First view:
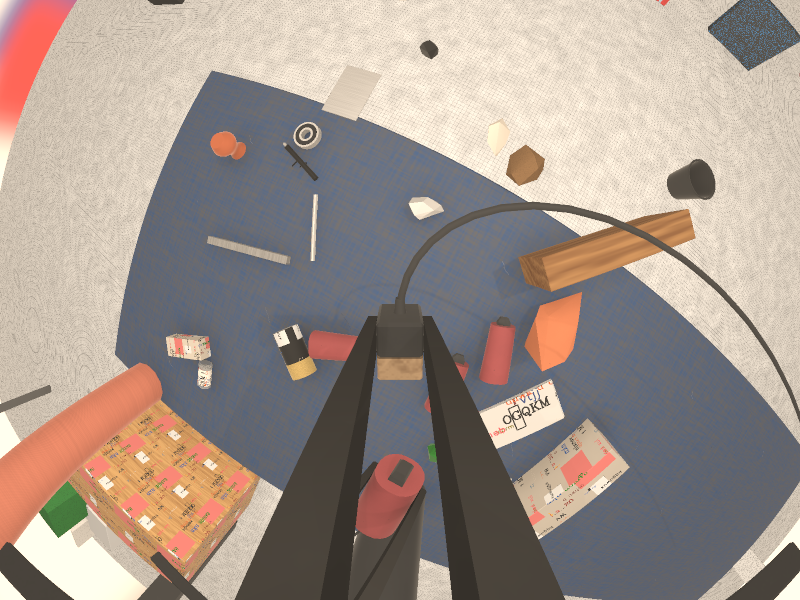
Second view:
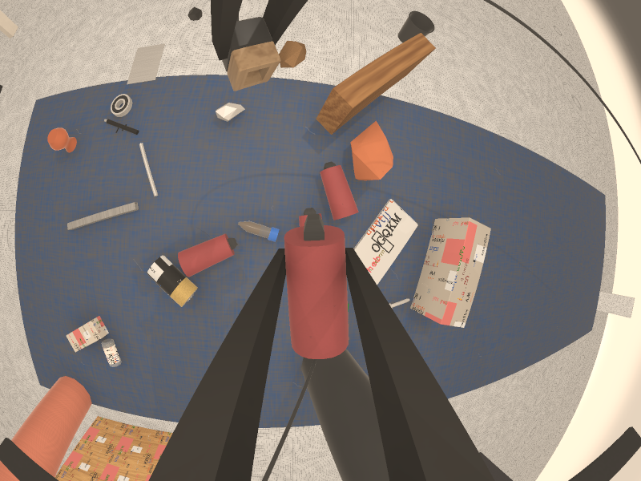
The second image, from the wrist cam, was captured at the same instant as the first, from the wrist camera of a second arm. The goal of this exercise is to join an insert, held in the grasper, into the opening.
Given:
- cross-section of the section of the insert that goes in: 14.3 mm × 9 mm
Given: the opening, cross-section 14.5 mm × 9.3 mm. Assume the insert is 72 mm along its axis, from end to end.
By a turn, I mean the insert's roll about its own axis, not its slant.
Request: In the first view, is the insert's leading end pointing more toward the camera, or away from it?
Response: toward

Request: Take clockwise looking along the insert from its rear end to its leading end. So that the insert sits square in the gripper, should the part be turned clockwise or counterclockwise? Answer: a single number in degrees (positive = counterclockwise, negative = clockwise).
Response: 0
